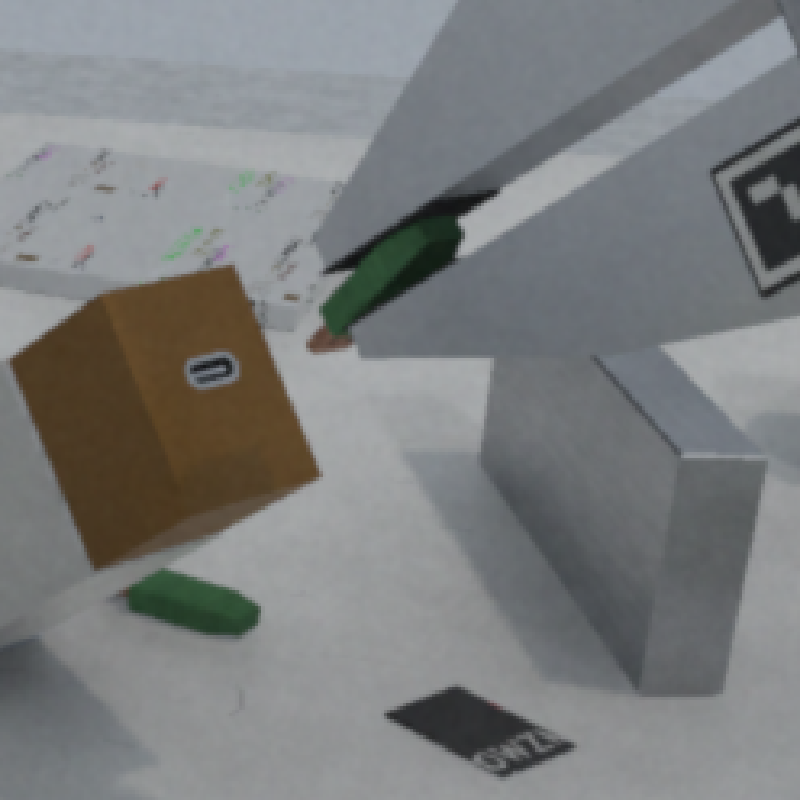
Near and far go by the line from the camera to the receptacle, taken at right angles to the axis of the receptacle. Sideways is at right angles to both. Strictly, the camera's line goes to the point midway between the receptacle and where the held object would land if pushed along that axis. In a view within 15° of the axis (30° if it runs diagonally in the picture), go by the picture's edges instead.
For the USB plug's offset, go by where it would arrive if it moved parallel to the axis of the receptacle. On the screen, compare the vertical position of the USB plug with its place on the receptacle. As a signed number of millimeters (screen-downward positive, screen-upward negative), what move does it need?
-5.9 mm
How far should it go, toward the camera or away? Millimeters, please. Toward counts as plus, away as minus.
+3.5 mm
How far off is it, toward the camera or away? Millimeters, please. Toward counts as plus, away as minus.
-3.5 mm
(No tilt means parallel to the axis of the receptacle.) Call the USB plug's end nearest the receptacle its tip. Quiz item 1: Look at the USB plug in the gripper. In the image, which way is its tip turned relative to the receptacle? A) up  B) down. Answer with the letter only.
B
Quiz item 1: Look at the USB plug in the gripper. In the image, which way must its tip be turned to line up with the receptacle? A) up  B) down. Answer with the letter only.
A
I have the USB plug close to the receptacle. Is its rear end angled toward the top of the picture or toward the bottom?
Top
